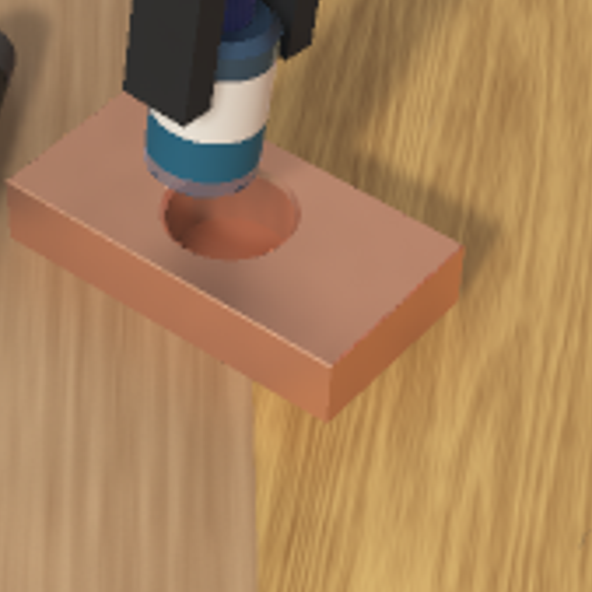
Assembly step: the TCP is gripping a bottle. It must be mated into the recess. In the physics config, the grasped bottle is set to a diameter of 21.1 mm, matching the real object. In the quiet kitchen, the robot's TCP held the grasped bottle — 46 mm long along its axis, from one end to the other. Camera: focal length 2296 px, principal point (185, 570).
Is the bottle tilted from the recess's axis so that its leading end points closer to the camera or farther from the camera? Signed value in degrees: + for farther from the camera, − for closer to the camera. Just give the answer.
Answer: -3
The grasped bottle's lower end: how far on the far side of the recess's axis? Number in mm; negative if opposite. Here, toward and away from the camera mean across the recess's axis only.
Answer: -5
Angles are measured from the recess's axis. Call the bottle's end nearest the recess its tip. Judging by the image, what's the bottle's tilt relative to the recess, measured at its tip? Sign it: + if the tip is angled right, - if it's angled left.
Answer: -6°
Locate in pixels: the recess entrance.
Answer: (230, 211)
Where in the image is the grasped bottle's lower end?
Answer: (200, 168)
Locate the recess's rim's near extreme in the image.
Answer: (229, 256)
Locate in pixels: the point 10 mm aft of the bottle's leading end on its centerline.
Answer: (206, 124)
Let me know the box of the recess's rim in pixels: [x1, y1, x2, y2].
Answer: [164, 168, 295, 256]
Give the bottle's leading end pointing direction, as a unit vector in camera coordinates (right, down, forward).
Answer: [-0.11, 0.66, 0.75]
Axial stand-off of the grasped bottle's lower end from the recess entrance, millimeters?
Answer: 15 mm
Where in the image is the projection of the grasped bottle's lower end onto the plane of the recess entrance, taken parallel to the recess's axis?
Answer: (199, 227)
